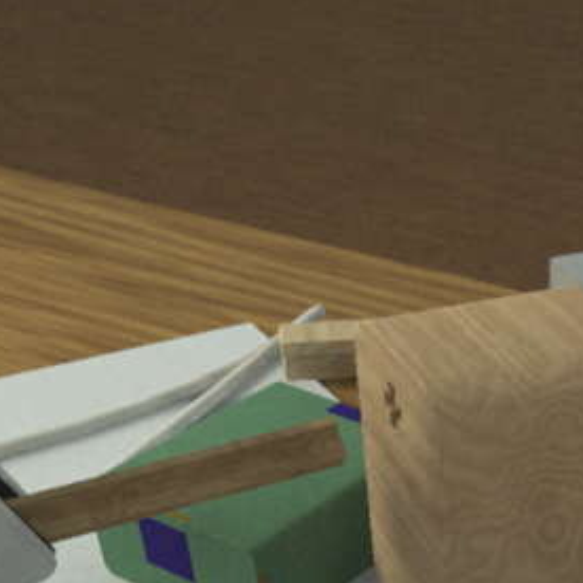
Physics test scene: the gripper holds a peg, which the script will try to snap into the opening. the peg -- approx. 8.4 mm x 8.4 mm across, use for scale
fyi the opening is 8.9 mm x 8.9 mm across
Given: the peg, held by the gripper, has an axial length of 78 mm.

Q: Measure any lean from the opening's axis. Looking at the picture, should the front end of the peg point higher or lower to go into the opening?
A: lower
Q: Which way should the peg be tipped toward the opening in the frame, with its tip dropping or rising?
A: dropping
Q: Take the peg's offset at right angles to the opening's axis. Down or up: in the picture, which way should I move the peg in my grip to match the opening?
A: up
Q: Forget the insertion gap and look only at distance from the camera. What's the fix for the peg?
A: Move it away from the camera.
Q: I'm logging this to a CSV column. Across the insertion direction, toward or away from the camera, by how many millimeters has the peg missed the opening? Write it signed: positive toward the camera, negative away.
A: 2
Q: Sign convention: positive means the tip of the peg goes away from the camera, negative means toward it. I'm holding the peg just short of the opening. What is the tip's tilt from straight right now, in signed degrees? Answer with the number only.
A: -4
